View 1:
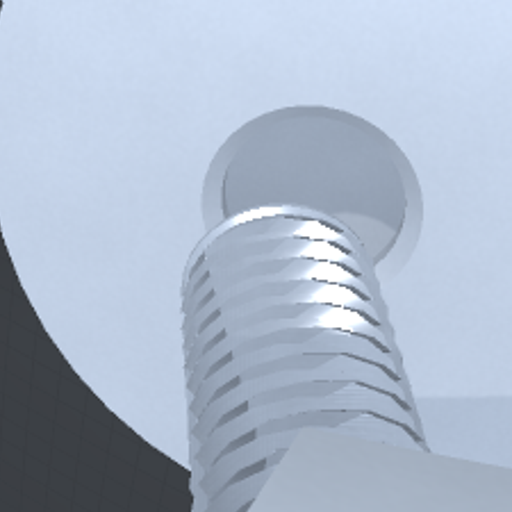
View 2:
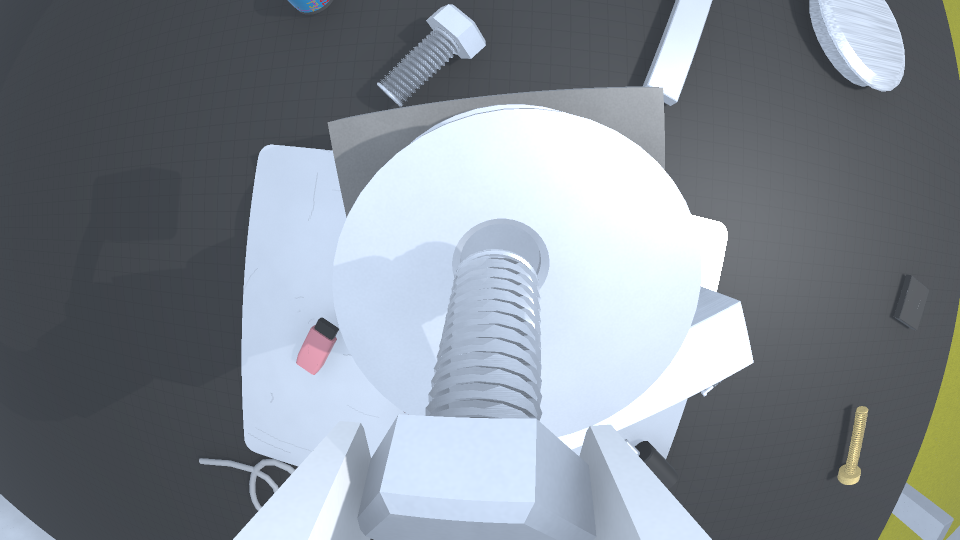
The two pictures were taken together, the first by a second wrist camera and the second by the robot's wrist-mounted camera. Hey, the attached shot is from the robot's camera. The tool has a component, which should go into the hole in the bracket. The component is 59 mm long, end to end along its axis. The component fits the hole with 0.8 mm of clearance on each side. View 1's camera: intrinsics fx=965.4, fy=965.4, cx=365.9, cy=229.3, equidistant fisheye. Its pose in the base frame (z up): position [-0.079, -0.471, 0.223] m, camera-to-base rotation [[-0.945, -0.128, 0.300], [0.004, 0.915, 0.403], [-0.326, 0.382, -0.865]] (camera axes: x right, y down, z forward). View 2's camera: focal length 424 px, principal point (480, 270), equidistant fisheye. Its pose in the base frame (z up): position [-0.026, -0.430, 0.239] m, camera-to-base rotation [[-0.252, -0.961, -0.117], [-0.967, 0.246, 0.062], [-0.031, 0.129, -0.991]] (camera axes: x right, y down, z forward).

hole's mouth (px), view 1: (311, 211)
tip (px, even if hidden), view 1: (276, 279)
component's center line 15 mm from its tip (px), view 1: (294, 379)
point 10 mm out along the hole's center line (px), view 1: (302, 251)
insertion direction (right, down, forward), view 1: [0.04, -0.44, 0.90]
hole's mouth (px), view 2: (501, 265)
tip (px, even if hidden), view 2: (496, 281)
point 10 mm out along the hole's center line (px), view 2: (503, 282)
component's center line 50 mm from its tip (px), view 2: (475, 492)
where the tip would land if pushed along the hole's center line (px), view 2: (494, 258)
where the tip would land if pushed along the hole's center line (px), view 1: (291, 220)
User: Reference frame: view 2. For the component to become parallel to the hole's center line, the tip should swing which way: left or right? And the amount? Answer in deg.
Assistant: left, 7.0°
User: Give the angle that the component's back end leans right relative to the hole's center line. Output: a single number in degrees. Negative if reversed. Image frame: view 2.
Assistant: -7.0
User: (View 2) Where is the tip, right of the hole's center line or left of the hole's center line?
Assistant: left
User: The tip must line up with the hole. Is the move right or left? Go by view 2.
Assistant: right
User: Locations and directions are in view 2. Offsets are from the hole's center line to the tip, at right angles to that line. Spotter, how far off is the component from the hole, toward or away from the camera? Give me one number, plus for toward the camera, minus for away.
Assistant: +2.2 mm
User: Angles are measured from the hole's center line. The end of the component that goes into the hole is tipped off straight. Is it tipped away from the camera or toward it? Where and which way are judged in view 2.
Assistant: toward
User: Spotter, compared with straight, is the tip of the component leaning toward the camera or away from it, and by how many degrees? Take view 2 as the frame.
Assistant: Toward the camera, 13.6°
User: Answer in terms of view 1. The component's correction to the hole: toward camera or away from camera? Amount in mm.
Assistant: Toward camera, 1.7 mm.
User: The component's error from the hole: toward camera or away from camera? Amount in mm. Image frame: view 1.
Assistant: Away from camera, 1.7 mm.
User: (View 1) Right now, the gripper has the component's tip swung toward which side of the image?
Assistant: Left
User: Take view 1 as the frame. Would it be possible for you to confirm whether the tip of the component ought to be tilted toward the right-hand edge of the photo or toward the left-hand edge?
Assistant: It ought to be tilted toward the right-hand edge.
